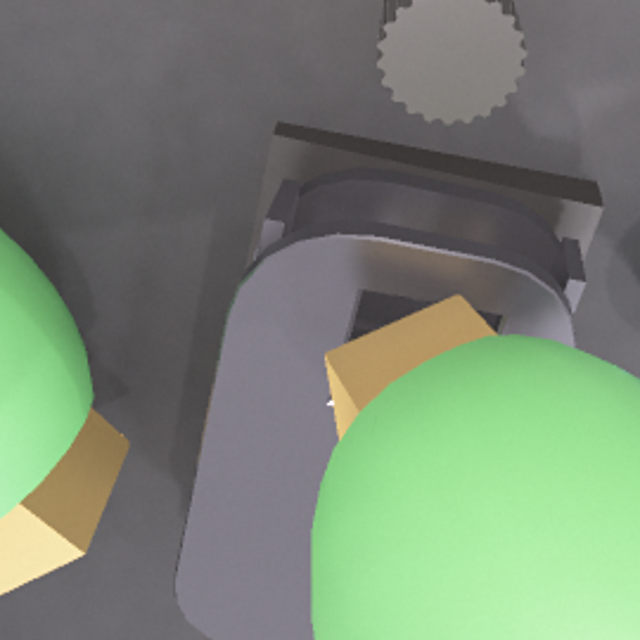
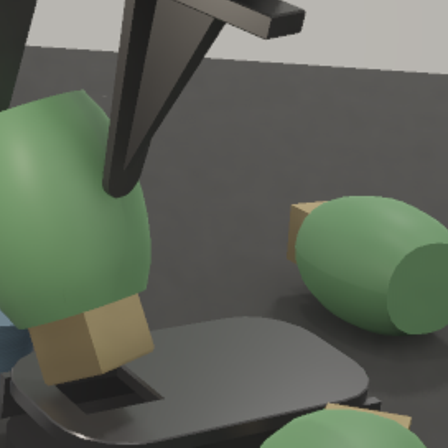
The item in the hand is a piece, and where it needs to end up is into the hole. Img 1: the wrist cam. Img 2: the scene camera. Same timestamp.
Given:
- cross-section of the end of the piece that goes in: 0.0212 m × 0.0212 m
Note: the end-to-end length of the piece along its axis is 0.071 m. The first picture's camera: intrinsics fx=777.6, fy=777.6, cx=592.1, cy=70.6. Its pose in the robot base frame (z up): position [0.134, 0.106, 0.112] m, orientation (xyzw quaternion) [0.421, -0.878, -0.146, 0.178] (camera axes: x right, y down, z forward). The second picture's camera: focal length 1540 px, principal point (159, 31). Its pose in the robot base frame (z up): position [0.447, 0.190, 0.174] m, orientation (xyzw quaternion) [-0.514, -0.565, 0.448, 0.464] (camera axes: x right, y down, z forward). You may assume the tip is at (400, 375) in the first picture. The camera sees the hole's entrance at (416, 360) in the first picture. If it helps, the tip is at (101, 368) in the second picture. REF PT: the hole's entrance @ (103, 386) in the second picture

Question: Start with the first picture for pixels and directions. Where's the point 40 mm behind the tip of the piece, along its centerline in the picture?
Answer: (547, 582)
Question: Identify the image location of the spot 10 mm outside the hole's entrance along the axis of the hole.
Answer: (411, 408)
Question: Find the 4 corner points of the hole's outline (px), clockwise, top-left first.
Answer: (362, 293), (502, 318), (466, 421), (332, 401)
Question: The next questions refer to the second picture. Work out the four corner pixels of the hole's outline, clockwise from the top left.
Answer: (45, 374), (117, 361), (161, 398), (87, 412)
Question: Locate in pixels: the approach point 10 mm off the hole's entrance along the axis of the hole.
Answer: (106, 351)
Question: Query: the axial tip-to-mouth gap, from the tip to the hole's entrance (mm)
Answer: 6.9 mm
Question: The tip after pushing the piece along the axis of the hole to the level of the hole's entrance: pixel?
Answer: (98, 392)
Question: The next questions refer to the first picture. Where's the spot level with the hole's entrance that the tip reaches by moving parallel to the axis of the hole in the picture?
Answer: (404, 343)
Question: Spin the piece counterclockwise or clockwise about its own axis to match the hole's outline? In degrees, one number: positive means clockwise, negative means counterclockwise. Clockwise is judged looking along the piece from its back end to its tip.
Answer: +19
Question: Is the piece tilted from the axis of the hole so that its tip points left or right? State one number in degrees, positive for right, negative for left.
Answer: -30
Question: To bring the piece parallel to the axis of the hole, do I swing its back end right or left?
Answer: left
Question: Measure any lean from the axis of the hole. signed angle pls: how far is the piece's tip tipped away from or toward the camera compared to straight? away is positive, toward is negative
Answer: +7°
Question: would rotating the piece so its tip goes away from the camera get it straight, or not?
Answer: no
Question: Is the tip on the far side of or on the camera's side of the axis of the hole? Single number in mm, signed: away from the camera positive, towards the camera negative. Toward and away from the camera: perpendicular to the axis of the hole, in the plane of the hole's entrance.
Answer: -3.4
